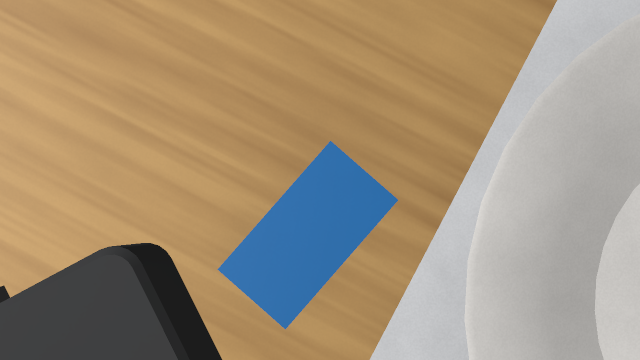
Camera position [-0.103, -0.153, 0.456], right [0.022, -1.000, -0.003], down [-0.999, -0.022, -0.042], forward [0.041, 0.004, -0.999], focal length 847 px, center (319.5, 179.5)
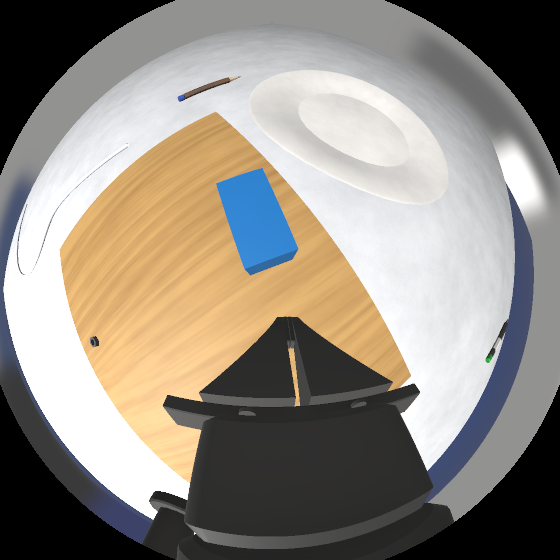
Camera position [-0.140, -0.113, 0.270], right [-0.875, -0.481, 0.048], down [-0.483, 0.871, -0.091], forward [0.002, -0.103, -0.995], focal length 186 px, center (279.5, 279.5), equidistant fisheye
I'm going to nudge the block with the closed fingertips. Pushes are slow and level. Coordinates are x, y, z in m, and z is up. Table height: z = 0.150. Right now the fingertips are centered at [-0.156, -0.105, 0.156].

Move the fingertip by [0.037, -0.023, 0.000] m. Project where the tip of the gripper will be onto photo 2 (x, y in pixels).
[252, 259]

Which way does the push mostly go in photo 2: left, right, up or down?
up

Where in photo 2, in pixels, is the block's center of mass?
[255, 221]

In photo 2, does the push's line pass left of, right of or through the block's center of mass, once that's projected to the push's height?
Left of it

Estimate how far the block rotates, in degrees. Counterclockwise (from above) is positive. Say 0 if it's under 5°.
-12

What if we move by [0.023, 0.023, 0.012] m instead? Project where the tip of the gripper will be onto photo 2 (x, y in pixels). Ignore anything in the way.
[233, 338]
